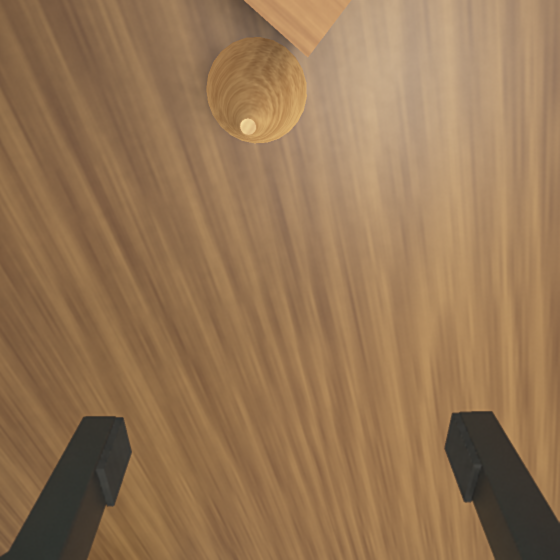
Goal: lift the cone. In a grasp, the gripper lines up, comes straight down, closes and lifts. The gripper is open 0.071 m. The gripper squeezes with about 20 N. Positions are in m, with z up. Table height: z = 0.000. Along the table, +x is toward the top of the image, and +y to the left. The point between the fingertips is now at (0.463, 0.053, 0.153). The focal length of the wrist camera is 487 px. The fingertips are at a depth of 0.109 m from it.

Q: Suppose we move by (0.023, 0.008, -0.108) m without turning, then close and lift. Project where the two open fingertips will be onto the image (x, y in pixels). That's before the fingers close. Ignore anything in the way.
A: (174, 178) and (355, 175)

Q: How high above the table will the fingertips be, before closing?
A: 0.045 m

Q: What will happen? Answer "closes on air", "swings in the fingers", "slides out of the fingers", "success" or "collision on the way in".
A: closes on air

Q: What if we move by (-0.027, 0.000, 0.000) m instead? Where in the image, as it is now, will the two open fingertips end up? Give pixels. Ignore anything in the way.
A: (145, 509) and (428, 506)

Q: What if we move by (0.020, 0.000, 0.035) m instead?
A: (36, 527) and (542, 521)
